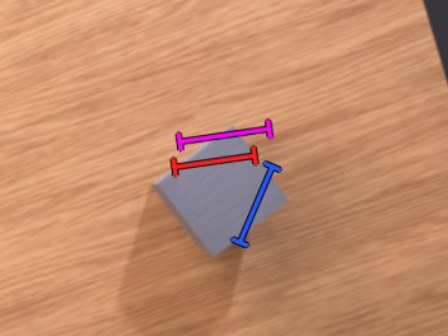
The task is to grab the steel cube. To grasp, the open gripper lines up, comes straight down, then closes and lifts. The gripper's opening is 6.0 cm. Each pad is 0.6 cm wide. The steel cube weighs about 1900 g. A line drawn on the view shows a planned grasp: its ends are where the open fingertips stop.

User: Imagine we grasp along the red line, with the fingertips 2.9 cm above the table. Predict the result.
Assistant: A finger hits the steel cube on the way in.
